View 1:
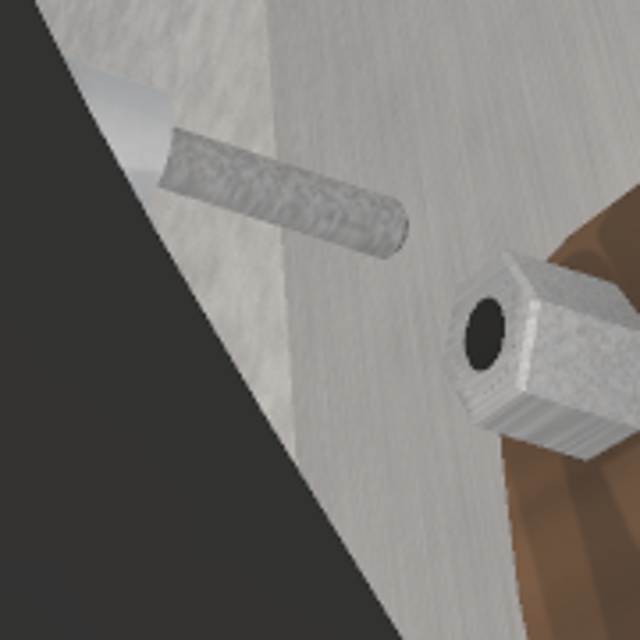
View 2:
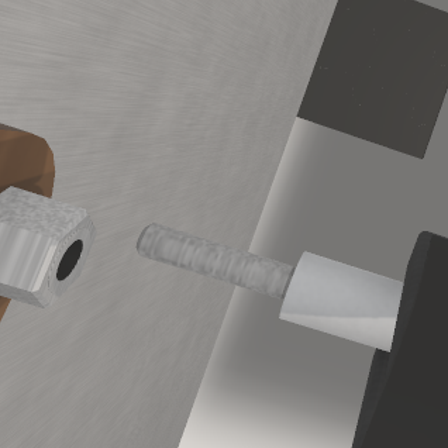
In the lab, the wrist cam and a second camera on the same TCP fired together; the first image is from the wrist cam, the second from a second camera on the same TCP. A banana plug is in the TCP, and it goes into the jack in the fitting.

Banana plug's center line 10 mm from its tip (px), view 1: [259, 187]
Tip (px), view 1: [396, 231]
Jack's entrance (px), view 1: [484, 334]
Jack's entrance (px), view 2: [69, 259]
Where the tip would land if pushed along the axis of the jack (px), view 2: [109, 227]
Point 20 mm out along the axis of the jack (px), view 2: [256, 316]
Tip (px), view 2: [142, 237]
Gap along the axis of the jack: 4 mm
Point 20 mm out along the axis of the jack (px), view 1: [189, 240]
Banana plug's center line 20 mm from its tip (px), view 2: [308, 289]

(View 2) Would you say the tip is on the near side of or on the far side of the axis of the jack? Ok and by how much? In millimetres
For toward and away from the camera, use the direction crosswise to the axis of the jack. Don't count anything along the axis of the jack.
6 mm to the far side

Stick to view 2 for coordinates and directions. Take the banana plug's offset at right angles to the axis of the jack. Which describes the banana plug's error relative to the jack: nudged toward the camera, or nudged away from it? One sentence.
It's nudged away from the camera.
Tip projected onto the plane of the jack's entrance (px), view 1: [448, 248]

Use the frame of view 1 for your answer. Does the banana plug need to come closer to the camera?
Yes.

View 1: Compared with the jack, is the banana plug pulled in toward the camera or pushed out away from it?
Pushed out
